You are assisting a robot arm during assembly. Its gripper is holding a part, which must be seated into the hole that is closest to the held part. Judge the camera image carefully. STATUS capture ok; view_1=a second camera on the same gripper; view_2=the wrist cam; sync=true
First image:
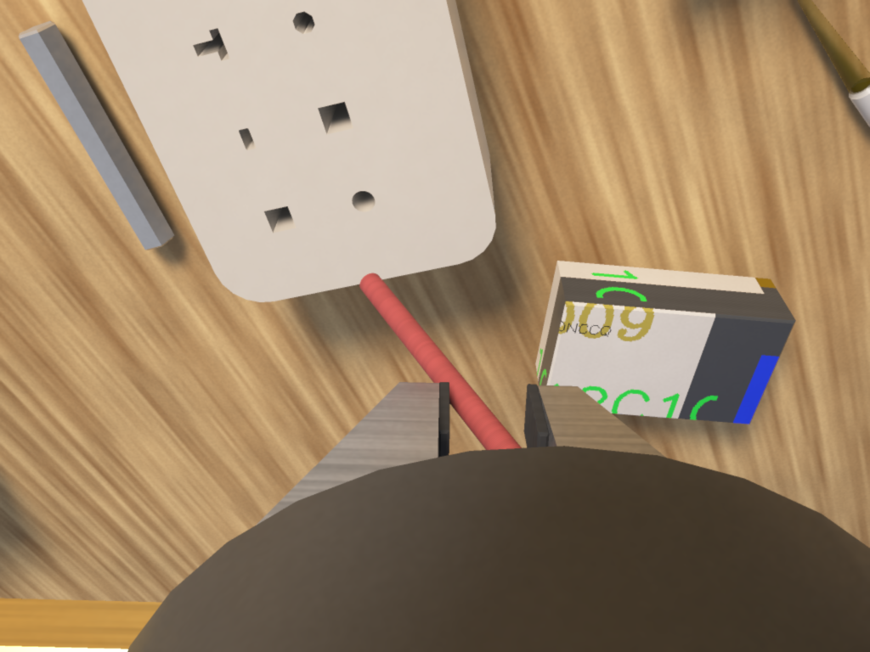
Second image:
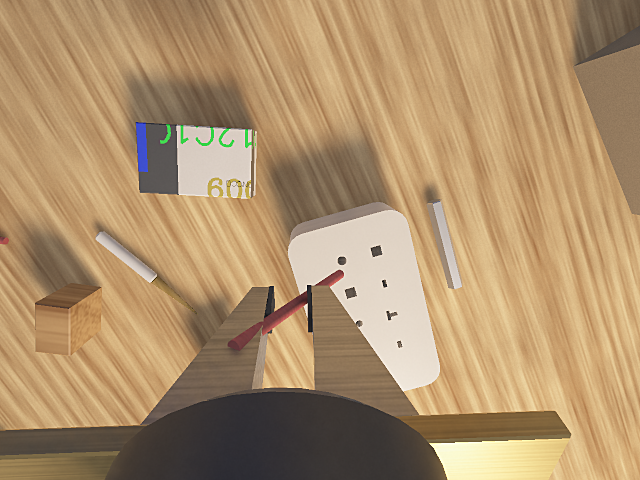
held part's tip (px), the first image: [370, 282]
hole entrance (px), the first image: [363, 201]
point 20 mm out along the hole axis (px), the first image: [353, 251]
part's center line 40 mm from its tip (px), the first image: [484, 425]
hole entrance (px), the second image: [341, 260]
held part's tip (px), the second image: [339, 274]
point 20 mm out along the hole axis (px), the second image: [346, 273]
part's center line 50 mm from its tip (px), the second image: [275, 318]
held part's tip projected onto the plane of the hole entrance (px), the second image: [334, 256]
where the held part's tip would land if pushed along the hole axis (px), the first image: [381, 211]
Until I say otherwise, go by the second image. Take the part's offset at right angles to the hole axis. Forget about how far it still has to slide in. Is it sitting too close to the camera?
Yes
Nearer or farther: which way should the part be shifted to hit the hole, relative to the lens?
Farther
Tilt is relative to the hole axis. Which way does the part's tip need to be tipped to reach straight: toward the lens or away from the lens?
Toward the lens, by 10.5°.
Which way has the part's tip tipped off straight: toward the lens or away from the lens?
Away from the lens, by 10.5°.
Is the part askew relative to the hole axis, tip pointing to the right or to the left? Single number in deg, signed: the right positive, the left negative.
+27.0
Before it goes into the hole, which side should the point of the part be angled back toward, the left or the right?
It should be angled back toward the left.
